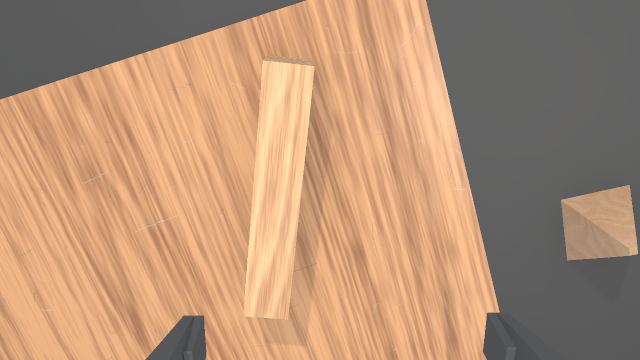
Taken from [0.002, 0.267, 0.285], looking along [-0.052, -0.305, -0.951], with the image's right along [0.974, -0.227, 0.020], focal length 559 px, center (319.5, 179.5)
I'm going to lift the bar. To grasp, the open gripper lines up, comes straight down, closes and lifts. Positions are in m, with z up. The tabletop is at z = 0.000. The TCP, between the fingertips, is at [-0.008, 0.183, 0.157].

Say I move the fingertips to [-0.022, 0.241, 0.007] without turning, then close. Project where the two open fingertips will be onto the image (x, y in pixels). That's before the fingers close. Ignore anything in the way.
[196, 65] and [348, 65]

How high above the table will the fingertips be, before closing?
0.007 m

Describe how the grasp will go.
It's held firmly, and lifts cleanly.

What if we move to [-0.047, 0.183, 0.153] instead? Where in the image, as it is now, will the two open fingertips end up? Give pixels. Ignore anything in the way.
[71, 356] and [340, 352]

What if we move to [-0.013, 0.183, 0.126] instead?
[206, 282] and [438, 280]

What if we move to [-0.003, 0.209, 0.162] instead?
[191, 247] and [497, 245]
